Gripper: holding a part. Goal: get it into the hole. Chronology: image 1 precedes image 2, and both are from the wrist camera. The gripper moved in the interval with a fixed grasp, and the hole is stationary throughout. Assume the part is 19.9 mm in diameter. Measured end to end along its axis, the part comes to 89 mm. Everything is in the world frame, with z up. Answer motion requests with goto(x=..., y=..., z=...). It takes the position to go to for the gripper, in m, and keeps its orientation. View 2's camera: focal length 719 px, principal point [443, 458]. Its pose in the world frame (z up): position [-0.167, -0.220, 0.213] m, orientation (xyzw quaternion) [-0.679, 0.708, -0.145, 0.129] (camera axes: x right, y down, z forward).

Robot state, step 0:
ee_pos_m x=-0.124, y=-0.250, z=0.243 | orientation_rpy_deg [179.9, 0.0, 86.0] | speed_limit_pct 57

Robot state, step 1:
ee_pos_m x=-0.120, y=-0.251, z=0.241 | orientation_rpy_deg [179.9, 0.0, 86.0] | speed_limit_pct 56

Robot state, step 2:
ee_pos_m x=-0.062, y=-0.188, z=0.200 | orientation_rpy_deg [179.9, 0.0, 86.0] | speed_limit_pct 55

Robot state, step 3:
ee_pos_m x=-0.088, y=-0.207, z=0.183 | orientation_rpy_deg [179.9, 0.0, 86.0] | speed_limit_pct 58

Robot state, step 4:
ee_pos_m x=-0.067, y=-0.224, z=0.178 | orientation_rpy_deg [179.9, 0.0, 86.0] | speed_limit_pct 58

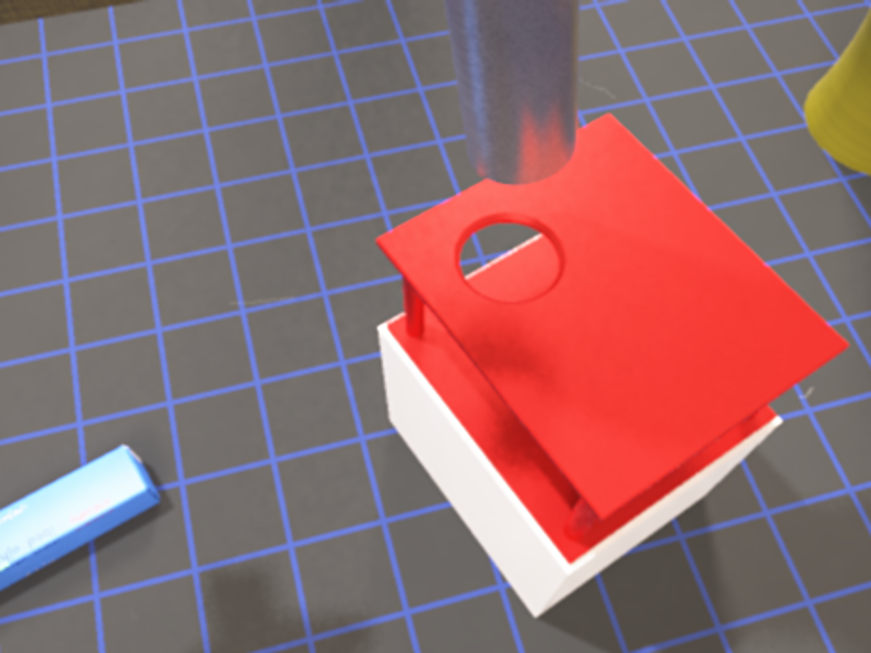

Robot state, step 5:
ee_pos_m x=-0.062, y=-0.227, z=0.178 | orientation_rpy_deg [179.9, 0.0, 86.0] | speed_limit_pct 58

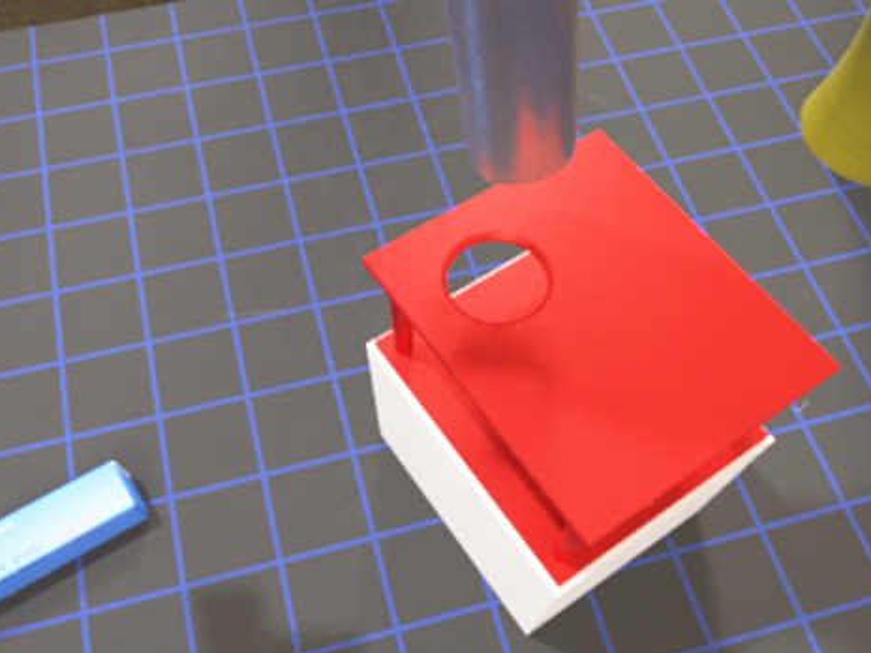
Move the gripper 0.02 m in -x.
goto(x=-0.082, y=-0.227, z=0.178)

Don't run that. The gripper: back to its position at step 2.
goto(x=-0.062, y=-0.188, z=0.200)
